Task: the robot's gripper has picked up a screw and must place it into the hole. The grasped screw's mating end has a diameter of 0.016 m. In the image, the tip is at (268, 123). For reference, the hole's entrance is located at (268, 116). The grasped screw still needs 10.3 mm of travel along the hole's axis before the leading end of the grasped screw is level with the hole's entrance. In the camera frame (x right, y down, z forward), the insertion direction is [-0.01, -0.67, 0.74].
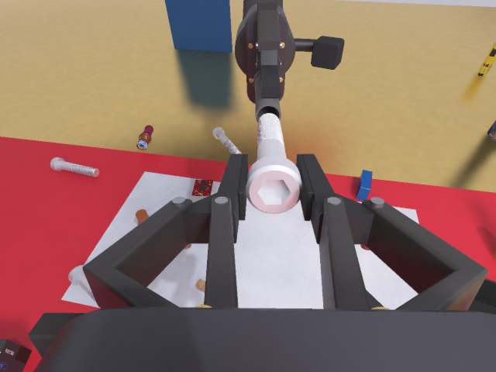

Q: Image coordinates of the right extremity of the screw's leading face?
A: (279, 122)

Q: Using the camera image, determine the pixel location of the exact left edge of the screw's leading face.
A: (258, 124)

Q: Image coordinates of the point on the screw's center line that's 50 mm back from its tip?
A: (271, 152)

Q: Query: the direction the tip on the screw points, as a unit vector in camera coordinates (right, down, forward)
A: [0.02, -0.50, 0.87]

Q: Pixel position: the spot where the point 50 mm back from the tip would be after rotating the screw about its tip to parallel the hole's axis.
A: (272, 169)

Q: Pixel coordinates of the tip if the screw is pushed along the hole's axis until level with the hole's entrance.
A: (268, 116)

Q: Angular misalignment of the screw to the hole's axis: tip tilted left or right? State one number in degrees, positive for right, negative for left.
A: 0

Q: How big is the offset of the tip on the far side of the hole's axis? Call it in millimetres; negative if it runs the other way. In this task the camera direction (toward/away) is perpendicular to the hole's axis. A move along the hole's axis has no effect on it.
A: +0.1

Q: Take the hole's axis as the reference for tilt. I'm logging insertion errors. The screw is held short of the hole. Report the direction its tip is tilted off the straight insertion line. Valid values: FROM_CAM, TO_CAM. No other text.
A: FROM_CAM

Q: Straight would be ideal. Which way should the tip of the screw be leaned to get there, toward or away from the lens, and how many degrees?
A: Toward the lens, 13°

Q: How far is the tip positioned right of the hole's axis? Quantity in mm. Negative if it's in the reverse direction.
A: 0.0

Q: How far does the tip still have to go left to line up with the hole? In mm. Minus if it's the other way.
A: 0.0

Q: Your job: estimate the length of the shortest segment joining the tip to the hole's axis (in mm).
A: 0.1 mm
